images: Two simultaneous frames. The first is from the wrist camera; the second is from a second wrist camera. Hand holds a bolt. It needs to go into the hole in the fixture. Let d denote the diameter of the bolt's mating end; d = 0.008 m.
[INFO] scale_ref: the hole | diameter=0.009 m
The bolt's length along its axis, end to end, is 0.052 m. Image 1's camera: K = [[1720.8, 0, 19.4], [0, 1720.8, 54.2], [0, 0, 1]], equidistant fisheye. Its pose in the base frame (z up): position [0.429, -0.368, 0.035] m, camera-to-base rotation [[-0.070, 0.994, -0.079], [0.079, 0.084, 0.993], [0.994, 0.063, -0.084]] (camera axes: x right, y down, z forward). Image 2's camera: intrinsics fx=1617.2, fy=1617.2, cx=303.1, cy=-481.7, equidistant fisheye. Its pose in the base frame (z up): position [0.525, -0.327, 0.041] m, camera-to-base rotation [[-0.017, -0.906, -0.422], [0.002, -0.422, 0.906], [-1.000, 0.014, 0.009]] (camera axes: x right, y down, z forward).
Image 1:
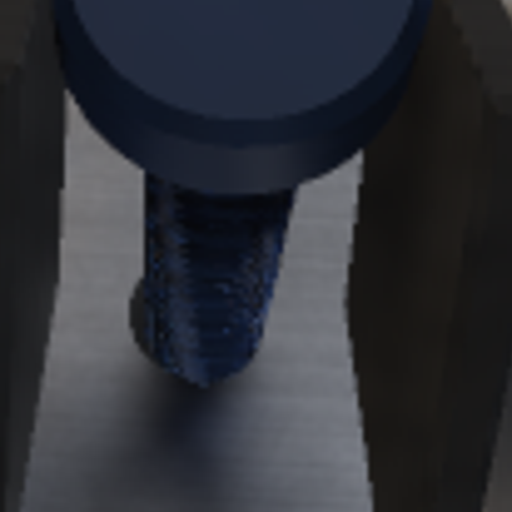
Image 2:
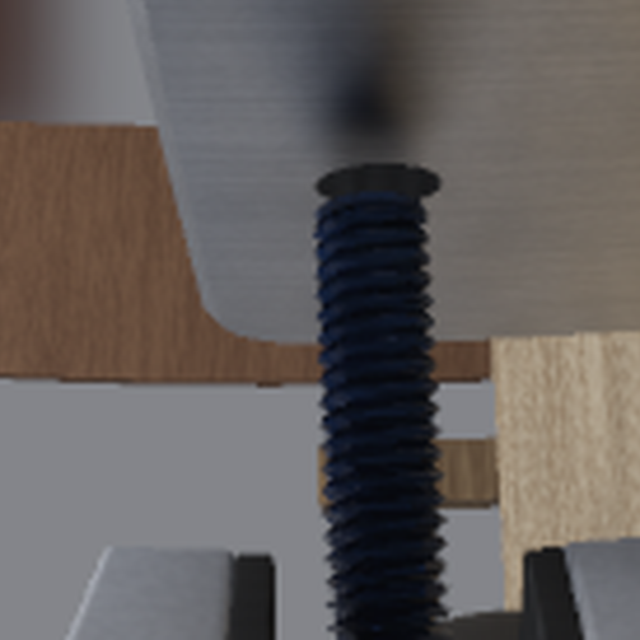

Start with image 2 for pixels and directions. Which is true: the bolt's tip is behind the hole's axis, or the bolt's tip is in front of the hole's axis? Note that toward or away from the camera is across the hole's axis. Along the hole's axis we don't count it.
In front
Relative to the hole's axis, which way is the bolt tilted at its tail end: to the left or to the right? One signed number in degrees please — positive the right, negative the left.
1
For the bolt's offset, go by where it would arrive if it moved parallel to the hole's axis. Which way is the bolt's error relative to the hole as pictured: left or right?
Left
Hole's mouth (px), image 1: (193, 313)
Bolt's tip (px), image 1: (204, 329)
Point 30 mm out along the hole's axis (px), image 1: (219, 143)
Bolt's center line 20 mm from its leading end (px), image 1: (215, 231)
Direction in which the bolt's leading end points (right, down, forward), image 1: [0.07, 0.42, 0.90]
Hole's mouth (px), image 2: (378, 185)
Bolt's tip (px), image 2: (370, 209)
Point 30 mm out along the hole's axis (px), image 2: (389, 603)
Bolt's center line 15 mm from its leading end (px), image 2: (380, 417)
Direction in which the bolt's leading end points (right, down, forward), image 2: [-0.02, -0.71, 0.70]
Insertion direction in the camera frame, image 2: [0.00, -0.72, 0.69]
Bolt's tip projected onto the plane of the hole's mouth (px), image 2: (369, 176)
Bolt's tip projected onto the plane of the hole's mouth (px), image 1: (202, 340)
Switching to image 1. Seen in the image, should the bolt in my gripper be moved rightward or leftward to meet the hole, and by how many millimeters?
Leftward, 0.9 mm
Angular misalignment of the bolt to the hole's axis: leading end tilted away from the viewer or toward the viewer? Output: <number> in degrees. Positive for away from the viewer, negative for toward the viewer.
1
